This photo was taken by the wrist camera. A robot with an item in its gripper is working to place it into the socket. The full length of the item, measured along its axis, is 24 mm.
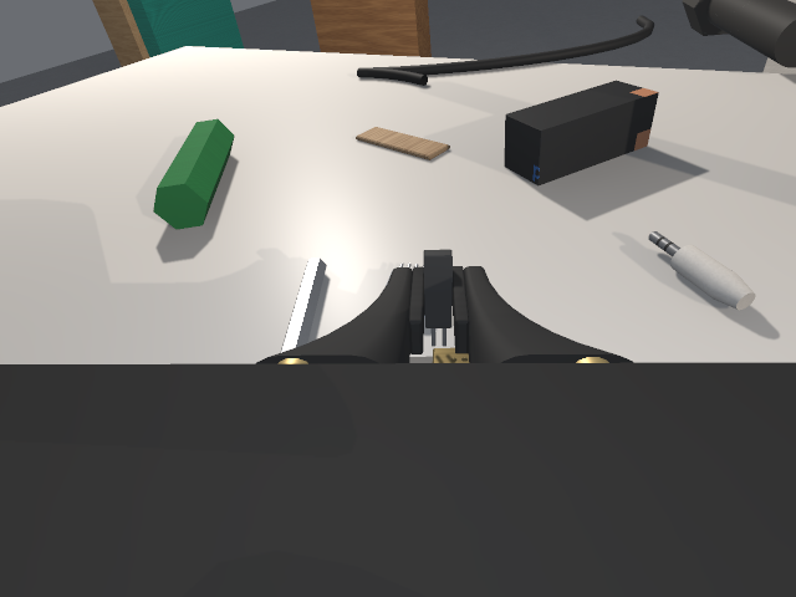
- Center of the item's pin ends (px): (439, 345)
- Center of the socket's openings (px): (459, 359)
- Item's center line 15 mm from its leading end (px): (438, 289)
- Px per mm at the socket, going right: 4.4
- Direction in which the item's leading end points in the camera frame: [0.05, 0.88, 0.48]
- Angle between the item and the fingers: 90°
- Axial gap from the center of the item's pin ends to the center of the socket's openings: 2 mm
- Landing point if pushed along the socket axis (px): (439, 351)
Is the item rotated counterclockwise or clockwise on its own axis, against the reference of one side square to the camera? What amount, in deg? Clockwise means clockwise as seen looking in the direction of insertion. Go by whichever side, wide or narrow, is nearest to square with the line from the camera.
Unclear from this view: somewhere between 16° clockwise and 15° counterclockwise. A closer look or another angle would help.
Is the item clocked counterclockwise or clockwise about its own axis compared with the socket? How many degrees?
Can't tell exactly from this view: probably between 17° clockwise and 14° counterclockwise. A closer look or another angle would help.
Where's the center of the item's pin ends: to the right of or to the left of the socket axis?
Left
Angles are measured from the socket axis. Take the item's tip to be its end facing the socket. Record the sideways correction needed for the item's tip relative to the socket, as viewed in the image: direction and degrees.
Right, 3°
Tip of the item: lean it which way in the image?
Right
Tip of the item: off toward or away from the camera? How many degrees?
Toward, 2°
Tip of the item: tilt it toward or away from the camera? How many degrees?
Away, 2°
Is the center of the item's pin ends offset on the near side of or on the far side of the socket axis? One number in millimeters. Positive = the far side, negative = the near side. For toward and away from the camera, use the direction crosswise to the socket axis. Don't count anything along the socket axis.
3
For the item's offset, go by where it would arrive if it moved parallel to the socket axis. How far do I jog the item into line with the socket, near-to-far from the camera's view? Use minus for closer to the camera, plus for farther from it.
-3 mm
